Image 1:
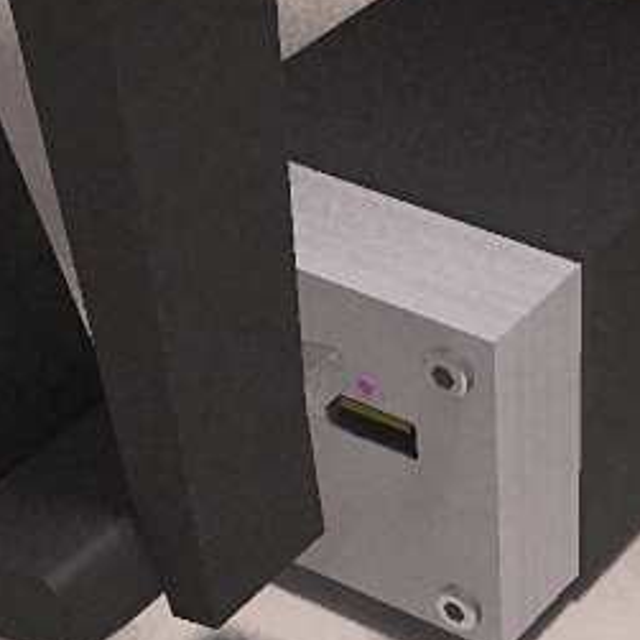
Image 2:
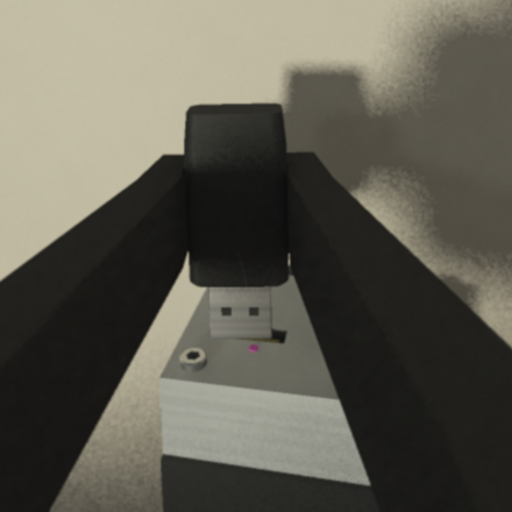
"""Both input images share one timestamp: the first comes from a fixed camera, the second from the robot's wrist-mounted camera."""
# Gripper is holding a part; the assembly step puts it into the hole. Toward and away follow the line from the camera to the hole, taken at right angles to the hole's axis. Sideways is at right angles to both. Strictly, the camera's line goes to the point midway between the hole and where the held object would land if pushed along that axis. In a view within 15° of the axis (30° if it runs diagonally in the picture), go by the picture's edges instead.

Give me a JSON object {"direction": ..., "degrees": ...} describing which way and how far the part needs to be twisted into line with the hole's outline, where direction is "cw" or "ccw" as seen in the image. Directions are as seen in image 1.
{"direction": "cw", "degrees": 10}
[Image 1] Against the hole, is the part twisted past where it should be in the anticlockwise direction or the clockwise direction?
anticlockwise
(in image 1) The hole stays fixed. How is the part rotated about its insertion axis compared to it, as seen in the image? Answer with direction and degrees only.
counterclockwise 10 degrees
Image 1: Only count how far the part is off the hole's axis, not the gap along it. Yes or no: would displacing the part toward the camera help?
No
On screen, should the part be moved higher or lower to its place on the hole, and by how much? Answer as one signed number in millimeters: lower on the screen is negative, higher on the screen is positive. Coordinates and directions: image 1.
-10 mm
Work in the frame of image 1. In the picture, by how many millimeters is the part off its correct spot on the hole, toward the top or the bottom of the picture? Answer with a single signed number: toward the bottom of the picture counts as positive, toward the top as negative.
-10 mm
